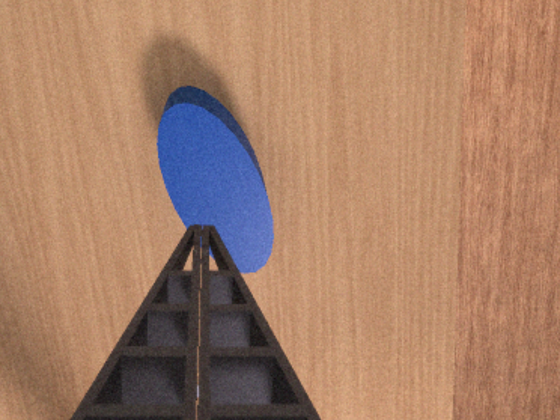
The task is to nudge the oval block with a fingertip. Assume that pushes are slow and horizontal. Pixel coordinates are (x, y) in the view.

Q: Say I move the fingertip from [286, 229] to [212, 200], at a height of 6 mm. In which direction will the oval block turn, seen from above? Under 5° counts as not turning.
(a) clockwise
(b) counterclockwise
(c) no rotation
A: a
